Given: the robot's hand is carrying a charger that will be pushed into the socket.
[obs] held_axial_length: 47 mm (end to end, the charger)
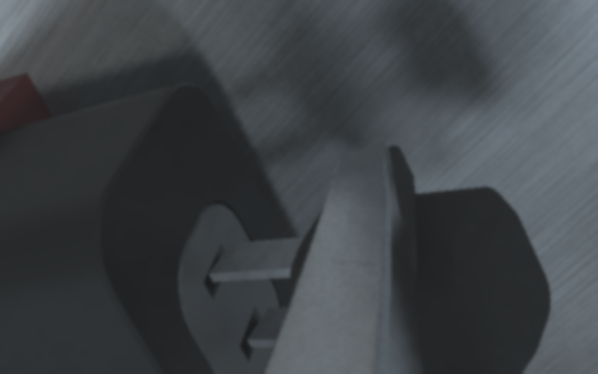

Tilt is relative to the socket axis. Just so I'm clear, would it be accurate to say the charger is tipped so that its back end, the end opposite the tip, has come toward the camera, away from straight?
Yes

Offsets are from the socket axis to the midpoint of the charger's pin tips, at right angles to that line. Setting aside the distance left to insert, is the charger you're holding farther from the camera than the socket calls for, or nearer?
Nearer

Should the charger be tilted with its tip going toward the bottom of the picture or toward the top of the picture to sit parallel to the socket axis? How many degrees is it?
6° down

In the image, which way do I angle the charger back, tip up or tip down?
Tip down

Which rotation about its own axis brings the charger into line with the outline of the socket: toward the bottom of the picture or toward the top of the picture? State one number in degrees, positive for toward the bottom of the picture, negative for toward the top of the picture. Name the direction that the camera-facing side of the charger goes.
+2

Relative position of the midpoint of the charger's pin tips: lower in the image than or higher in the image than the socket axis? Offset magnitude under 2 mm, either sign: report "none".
none

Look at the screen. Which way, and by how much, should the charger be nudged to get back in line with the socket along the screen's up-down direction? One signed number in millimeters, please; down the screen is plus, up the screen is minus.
+0.9 mm

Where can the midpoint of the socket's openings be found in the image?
(234, 302)

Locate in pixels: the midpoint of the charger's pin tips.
(239, 295)

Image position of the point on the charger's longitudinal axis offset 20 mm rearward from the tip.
(349, 289)

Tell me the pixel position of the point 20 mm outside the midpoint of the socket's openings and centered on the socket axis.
(354, 278)

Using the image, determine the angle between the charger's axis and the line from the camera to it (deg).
49

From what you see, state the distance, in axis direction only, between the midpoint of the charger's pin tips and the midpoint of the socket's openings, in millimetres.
2.3

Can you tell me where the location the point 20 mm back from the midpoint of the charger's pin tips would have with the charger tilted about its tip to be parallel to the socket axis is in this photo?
(361, 270)

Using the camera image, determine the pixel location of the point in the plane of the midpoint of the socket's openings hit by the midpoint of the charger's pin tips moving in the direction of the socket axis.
(226, 298)
